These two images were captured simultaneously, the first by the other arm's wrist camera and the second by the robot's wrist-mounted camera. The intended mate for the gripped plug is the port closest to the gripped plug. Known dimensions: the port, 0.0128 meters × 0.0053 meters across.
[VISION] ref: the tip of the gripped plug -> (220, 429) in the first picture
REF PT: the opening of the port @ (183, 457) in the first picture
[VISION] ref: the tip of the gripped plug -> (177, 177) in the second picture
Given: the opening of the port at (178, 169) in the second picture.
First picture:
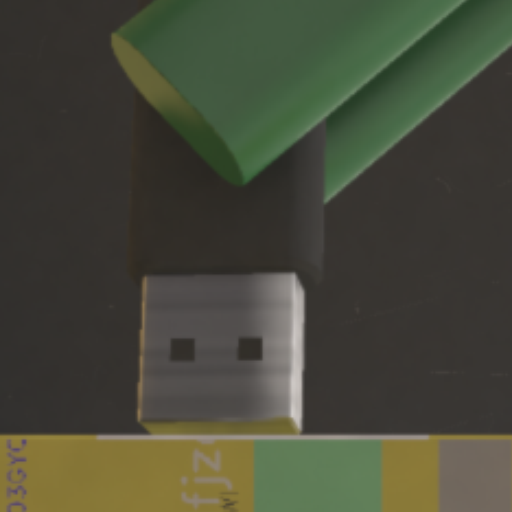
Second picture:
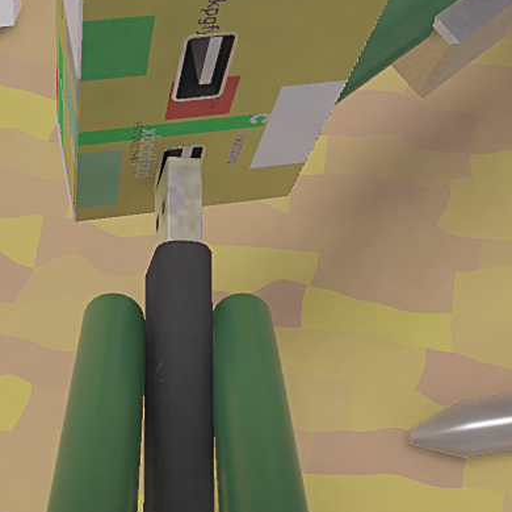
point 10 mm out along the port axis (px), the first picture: (183, 327)
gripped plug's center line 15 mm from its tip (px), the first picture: (226, 246)
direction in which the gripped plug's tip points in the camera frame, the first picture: [0.00, 0.98, -0.18]
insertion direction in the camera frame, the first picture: [0.00, 1.00, 0.00]
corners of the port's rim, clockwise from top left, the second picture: (164, 150), (203, 145), (191, 187), (155, 191)
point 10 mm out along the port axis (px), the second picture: (192, 237)
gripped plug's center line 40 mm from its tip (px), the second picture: (177, 474)
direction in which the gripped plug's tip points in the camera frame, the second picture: [-0.01, -0.96, 0.27]
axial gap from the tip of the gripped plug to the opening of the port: 2 mm
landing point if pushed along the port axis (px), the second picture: (174, 161)
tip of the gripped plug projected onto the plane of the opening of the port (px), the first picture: (220, 458)
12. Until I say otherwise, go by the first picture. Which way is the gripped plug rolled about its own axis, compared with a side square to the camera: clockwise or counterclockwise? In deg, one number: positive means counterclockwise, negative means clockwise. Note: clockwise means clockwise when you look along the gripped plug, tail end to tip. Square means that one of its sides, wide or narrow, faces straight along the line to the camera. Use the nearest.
-12.9
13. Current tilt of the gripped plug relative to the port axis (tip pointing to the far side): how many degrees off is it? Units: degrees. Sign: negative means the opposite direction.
-10.2
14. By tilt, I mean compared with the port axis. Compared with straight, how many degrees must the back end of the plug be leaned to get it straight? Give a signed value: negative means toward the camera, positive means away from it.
-10.2°
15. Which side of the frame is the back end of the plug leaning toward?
Right
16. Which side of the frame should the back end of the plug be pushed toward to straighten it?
Left
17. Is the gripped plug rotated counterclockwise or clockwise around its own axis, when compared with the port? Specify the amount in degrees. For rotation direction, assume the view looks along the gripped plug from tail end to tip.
clockwise, 3.0°
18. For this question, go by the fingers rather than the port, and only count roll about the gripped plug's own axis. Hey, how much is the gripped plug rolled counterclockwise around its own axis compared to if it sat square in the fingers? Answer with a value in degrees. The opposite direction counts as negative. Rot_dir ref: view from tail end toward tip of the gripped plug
-9.4
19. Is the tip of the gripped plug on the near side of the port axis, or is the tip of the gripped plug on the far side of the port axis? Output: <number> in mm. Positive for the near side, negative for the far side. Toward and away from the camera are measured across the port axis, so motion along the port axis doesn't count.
0
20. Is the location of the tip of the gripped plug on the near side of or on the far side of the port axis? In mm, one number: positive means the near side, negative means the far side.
0
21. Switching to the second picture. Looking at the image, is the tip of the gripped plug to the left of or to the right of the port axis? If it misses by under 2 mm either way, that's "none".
none
